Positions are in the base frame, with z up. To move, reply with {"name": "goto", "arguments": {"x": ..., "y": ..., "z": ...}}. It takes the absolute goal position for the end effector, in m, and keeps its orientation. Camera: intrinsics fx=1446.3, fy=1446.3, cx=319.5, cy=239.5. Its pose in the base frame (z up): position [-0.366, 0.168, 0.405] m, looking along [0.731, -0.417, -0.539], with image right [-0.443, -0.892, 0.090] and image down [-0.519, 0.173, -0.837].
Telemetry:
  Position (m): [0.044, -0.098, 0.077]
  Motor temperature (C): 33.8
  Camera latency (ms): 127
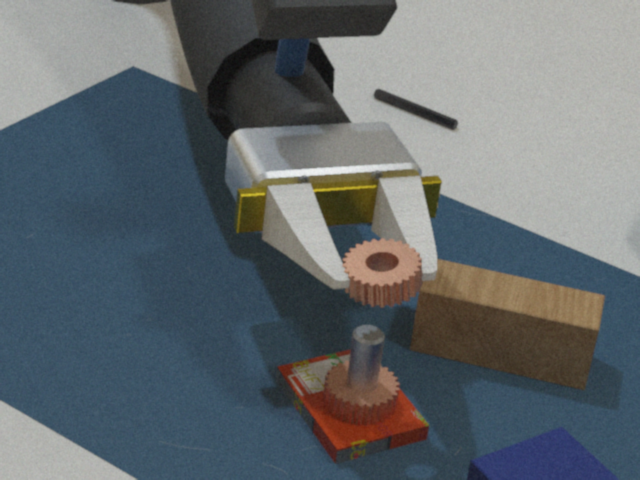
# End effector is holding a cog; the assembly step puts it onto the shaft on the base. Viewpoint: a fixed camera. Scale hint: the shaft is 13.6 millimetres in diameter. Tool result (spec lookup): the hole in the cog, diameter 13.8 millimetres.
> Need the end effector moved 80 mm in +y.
{"name": "goto", "arguments": {"x": 0.044, "y": -0.018, "z": 0.077}}
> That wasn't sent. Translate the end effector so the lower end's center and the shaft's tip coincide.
{"name": "goto", "arguments": {"x": 0.046, "y": -0.096, "z": 0.051}}
